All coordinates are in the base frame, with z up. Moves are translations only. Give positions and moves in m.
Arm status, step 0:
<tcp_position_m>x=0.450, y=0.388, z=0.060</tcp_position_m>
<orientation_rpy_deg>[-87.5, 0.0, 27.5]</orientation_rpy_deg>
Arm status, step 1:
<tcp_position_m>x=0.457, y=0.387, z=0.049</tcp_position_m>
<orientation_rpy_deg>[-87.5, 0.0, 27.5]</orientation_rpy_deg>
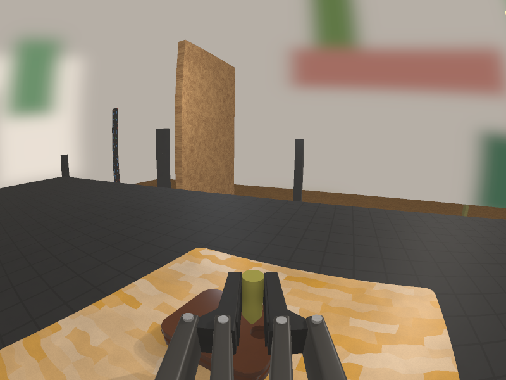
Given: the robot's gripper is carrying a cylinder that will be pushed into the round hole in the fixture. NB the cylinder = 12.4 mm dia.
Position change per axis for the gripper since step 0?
x=0.007, y=-0.001, z=-0.011

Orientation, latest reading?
[-87.5, 0.0, 27.5]

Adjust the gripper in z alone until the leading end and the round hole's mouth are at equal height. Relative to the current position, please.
x=0.000, y=0.000, z=-0.008
